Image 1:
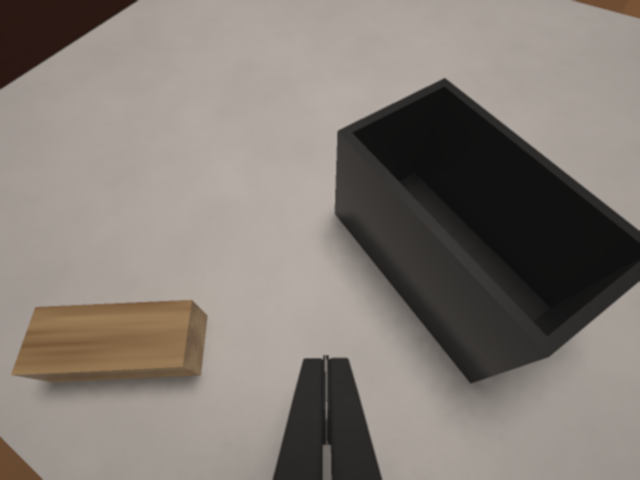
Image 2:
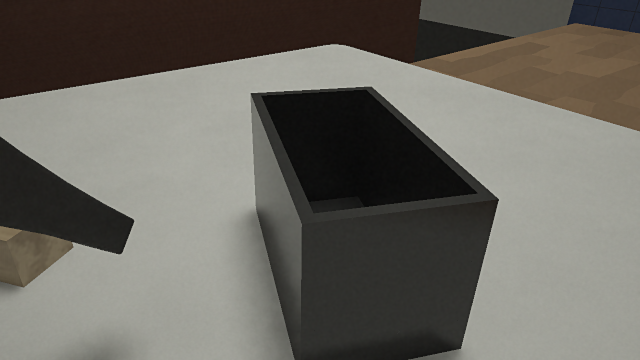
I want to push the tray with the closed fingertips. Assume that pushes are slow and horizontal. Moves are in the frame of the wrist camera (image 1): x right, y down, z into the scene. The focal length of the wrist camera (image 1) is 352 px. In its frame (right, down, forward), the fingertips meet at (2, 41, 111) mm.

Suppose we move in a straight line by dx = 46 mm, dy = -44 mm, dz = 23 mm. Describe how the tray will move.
It slides along with almost no turn.
